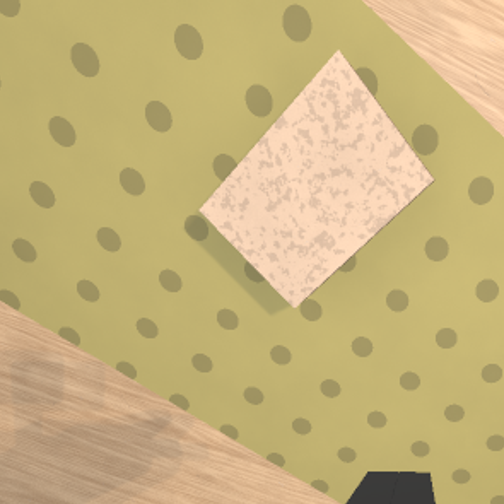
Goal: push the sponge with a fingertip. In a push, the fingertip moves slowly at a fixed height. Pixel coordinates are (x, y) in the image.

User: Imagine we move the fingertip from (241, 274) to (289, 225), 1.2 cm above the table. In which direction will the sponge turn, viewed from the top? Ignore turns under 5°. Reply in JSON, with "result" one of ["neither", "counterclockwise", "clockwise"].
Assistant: {"result": "neither"}
